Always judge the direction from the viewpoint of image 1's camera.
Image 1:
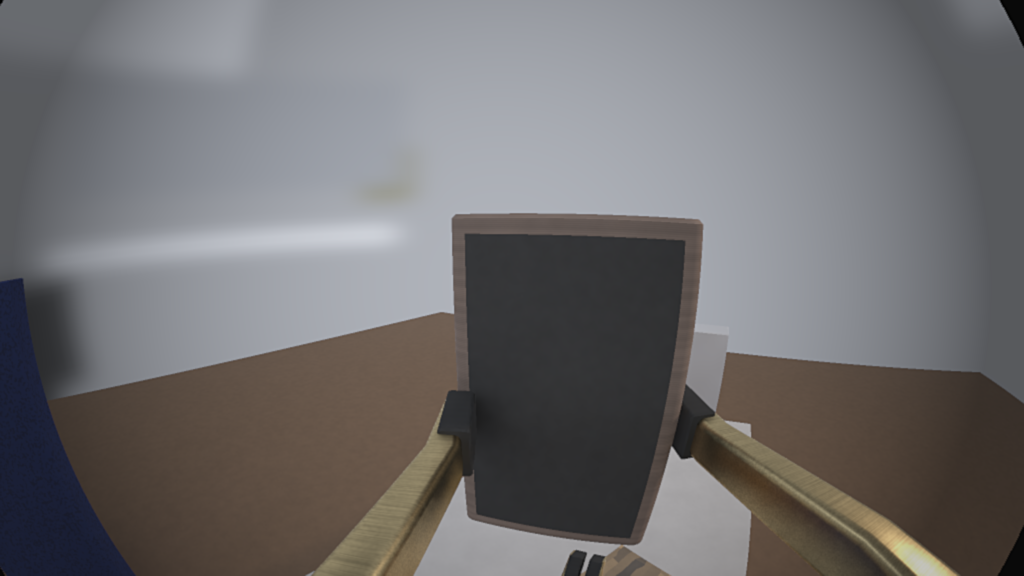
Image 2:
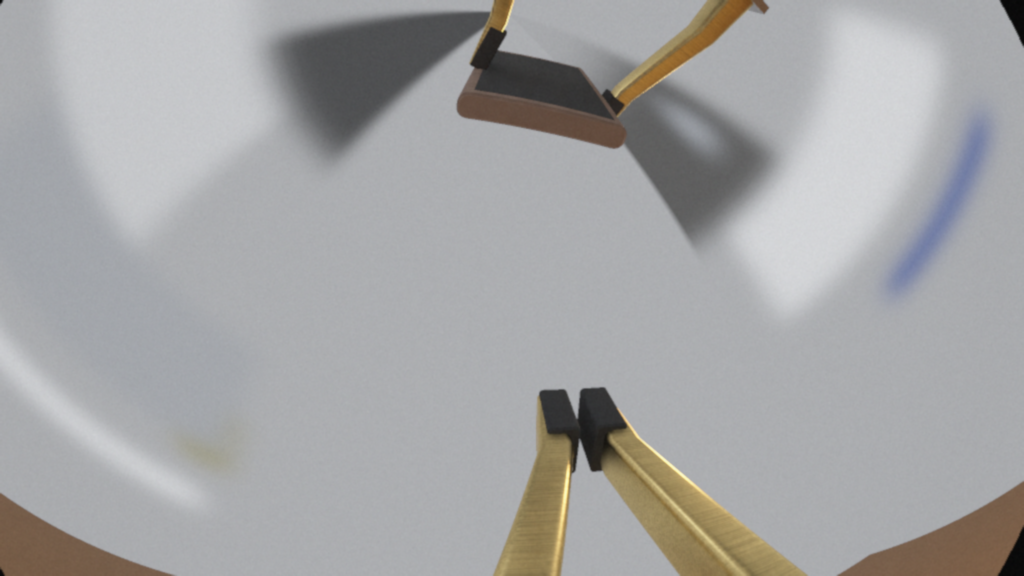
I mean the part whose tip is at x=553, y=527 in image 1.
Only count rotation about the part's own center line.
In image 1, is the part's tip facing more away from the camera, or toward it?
away

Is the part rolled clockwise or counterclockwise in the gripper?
clockwise
